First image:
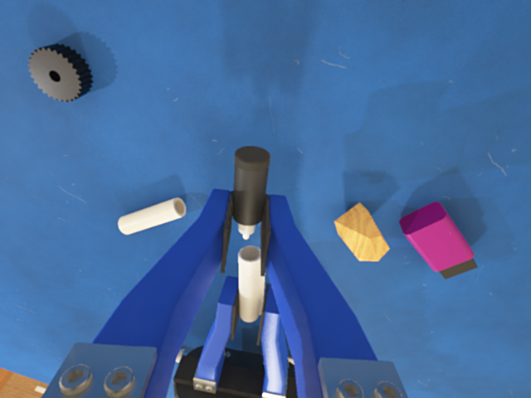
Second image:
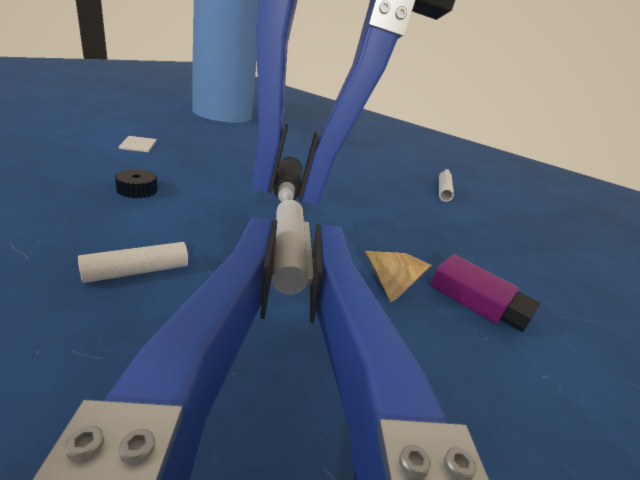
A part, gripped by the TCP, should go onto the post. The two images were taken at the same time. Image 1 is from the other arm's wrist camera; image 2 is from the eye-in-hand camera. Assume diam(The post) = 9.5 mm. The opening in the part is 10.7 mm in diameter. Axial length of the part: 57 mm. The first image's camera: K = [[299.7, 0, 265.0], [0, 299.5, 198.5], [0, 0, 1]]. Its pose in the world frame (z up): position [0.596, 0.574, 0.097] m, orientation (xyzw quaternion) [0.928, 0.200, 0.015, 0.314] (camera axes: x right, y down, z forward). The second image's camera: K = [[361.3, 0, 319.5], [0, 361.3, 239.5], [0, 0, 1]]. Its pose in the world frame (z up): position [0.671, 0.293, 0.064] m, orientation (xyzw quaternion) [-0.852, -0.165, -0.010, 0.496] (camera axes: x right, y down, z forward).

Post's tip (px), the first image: (246, 237)
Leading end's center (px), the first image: (250, 253)
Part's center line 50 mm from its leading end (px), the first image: (249, 306)
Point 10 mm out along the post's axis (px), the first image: (244, 250)
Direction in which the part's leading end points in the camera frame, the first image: [0.04, -0.81, -0.59]
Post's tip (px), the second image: (285, 200)
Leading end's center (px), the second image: (289, 211)
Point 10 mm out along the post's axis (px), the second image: (283, 208)
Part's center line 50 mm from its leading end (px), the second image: (290, 269)
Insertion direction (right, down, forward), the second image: [-0.02, -0.51, 0.86]
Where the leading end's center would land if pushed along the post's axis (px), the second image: (291, 201)
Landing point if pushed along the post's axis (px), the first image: (251, 237)

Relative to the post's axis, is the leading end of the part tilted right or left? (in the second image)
Left

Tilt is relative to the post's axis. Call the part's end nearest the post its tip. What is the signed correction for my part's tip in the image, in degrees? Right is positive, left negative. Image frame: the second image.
3°
